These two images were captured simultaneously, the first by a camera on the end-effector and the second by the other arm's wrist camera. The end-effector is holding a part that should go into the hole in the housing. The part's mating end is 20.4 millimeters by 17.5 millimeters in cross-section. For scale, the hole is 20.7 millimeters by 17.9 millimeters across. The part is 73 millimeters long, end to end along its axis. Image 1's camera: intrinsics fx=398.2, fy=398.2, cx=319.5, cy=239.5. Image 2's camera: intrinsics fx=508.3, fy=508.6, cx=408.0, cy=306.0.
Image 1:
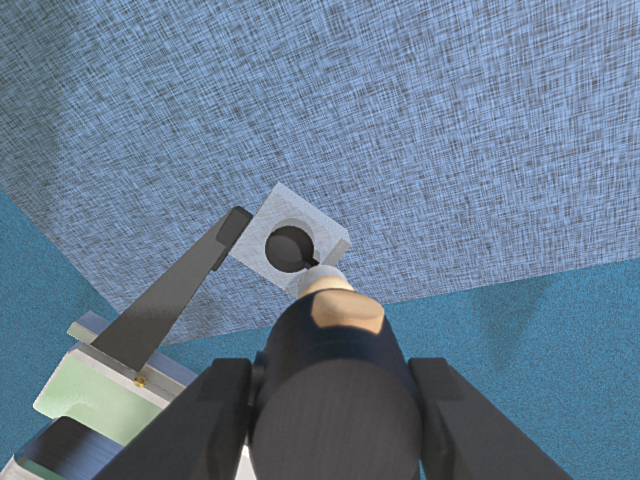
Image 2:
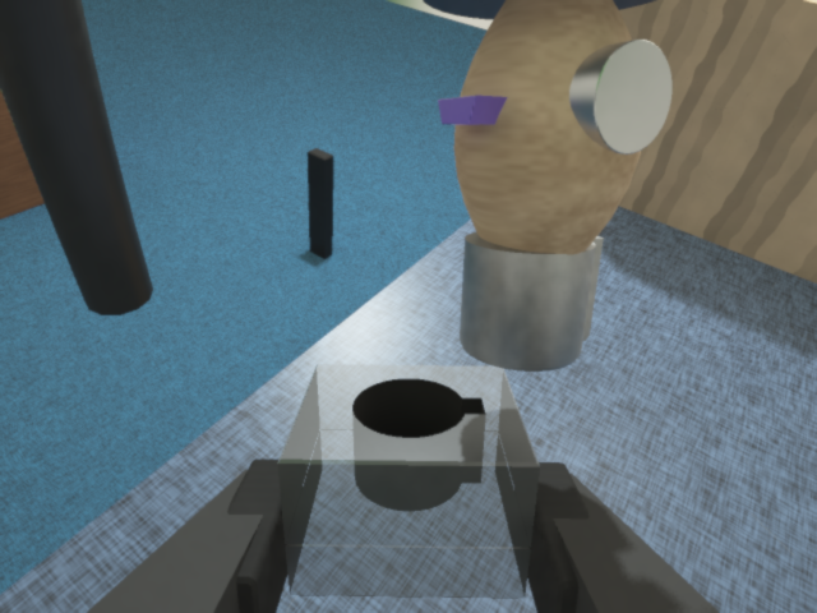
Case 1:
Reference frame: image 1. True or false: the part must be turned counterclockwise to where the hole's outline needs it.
False
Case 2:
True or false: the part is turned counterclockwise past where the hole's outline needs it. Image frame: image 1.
True
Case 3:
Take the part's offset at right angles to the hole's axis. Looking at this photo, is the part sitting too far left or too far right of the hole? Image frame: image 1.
It's sitting too far right.
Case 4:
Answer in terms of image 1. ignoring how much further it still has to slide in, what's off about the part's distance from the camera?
it's too far
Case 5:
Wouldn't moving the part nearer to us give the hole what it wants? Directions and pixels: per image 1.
Yes
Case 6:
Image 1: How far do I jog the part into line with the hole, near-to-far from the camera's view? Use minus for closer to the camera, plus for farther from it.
-9 mm
